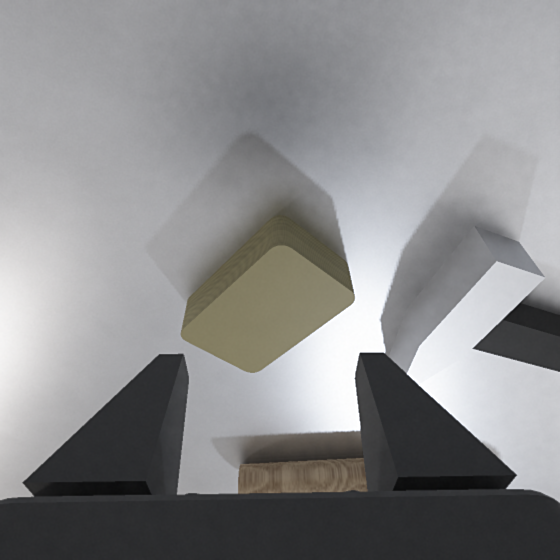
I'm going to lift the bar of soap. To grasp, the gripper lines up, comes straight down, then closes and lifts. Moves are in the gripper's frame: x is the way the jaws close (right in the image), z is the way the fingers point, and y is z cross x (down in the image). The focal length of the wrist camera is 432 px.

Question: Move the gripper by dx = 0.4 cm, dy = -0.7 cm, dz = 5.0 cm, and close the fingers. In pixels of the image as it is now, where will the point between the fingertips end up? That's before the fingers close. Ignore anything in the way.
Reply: [280, 256]

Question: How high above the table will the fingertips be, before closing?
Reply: 2.8 cm

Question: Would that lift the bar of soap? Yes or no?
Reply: No

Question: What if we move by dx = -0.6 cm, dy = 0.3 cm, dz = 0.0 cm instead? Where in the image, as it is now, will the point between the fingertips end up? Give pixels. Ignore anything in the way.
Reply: [253, 370]
